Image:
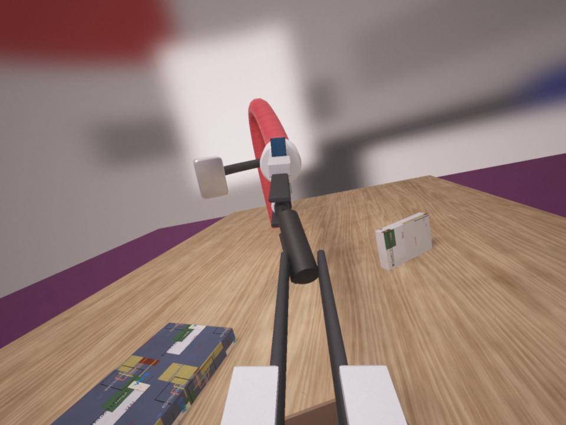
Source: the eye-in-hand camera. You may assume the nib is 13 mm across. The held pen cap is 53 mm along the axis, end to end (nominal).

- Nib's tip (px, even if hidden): (281,216)
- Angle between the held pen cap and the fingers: 23°
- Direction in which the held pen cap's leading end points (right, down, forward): [-0.20, -0.65, 0.73]
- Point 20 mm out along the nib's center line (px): (281,227)
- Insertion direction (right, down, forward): [-0.01, -0.39, 0.92]
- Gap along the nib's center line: 4.0 mm
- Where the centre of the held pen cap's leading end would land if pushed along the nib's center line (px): (287,215)

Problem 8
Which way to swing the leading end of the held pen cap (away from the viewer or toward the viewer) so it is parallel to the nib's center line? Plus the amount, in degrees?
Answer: Away, 19°

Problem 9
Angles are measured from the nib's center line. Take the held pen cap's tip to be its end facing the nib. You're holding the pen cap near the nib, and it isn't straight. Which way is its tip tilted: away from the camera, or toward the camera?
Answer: toward

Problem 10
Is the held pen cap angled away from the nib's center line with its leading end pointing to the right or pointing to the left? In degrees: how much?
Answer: Left, 10°

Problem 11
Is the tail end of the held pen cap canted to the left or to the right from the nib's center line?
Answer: Right
